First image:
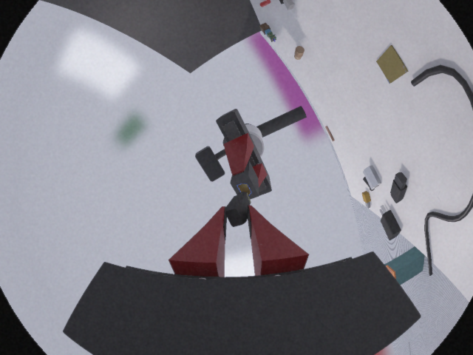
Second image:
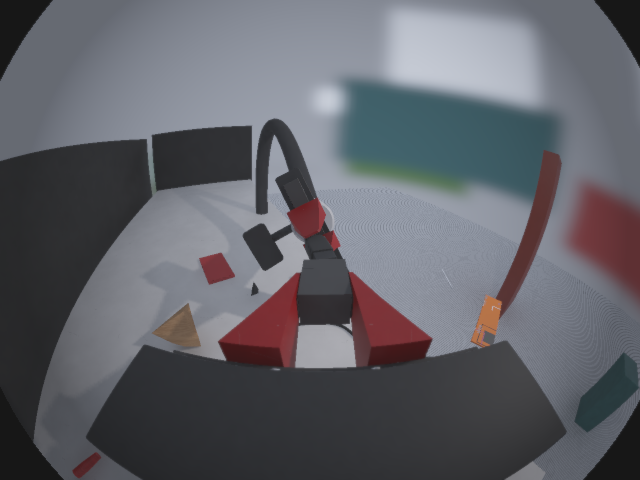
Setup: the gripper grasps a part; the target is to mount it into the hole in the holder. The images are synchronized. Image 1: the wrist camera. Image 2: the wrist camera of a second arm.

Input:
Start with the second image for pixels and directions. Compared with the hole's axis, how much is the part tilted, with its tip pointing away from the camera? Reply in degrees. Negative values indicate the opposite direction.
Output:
4
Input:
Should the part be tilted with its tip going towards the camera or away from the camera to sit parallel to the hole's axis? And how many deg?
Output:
4 degrees towards
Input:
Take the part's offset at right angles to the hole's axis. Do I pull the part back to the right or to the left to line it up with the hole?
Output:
left
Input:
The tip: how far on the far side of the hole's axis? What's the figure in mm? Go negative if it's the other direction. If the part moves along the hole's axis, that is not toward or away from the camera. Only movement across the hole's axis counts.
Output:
0.1
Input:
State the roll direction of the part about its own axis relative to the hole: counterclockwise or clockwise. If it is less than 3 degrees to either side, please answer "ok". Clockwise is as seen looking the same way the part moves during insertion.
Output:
ok
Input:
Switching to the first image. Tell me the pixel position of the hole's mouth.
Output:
[244, 189]
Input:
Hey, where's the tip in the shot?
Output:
[244, 198]
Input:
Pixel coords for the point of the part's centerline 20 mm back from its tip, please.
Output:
[240, 206]
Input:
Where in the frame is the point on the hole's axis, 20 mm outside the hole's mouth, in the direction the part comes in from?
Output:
[243, 200]
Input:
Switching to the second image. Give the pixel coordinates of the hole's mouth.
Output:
[324, 273]
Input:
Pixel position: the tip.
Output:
[326, 263]
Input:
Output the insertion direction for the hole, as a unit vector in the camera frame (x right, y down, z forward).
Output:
[0.00, 0.36, -0.93]
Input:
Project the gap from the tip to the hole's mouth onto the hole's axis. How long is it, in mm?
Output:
14.1 mm
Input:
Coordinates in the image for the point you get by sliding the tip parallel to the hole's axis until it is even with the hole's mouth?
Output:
[326, 273]
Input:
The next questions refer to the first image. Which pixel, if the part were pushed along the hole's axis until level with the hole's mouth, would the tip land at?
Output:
[245, 191]
